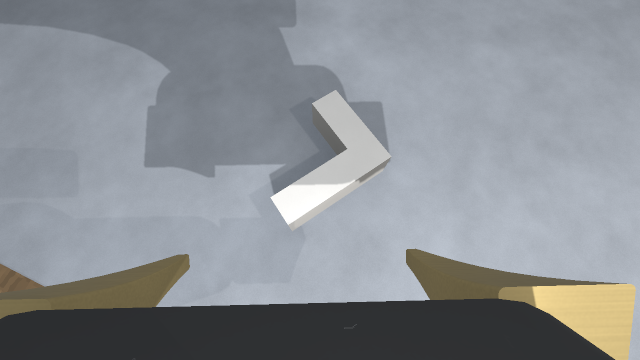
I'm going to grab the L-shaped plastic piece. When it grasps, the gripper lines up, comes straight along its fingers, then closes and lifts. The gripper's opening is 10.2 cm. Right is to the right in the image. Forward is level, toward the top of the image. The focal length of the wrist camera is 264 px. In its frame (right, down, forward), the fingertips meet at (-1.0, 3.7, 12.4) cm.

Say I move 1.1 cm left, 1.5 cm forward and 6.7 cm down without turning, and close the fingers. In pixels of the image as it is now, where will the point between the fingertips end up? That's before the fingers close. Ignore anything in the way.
(290, 241)

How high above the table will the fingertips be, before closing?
1.2 cm

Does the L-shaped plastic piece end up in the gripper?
No

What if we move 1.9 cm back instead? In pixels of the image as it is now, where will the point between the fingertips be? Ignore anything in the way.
(296, 302)

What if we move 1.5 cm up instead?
(296, 256)

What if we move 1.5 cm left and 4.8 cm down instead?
(281, 261)

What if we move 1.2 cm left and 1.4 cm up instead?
(266, 256)

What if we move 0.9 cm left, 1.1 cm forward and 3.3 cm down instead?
(287, 242)

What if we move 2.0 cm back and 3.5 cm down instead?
(301, 298)

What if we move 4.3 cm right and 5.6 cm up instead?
(441, 249)

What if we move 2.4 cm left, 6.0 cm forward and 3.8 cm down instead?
(270, 169)
